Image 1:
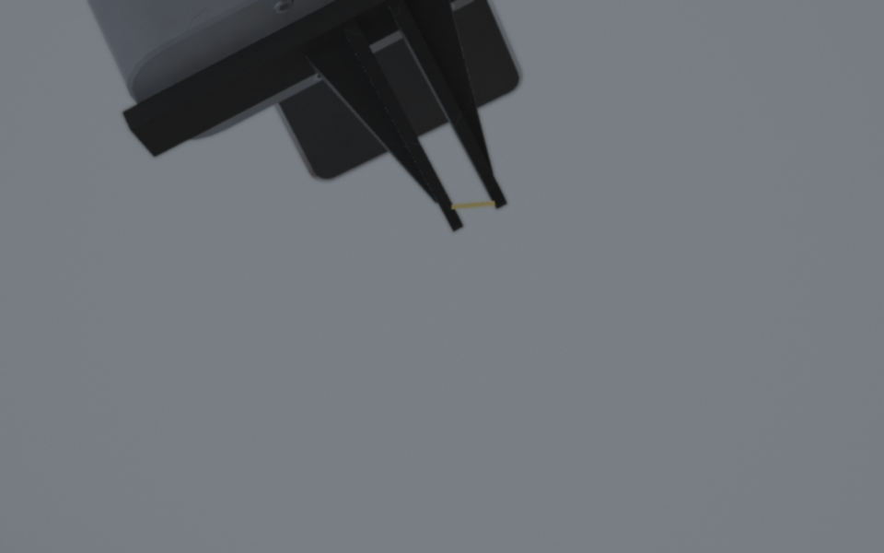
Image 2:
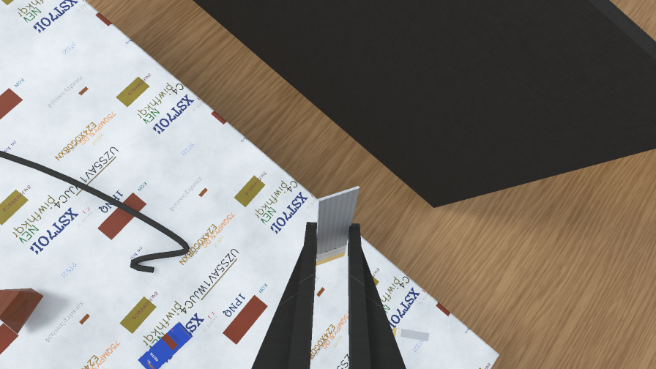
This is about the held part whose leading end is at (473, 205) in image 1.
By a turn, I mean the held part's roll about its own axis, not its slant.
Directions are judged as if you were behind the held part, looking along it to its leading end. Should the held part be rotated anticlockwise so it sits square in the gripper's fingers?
No
